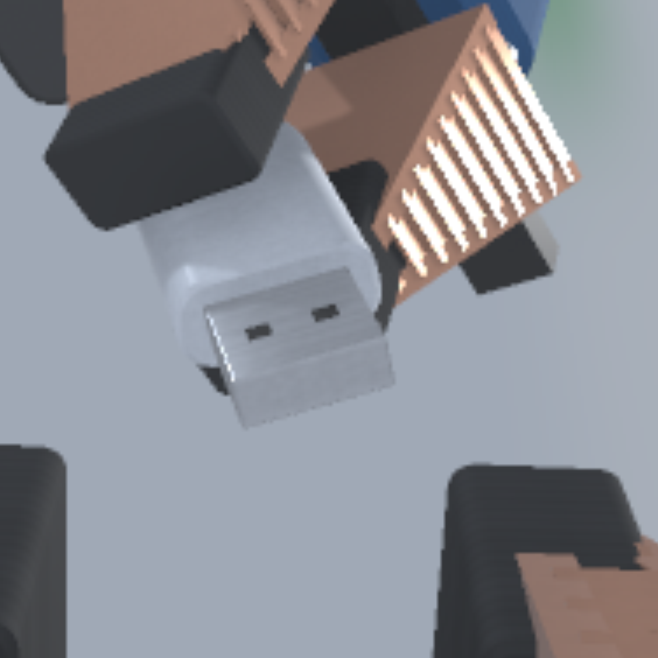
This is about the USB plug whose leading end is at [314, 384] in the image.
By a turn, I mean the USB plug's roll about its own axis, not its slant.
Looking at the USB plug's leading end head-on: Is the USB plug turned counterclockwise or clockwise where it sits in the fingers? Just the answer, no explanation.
clockwise

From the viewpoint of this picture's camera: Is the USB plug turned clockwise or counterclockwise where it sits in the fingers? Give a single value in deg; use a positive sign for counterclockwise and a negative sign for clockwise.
-19.5

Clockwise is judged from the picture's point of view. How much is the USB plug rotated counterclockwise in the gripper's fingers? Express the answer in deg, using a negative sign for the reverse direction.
-19.5

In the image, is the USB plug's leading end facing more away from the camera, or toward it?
toward

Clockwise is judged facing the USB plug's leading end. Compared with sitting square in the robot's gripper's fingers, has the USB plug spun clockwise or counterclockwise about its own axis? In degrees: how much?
19.5° clockwise
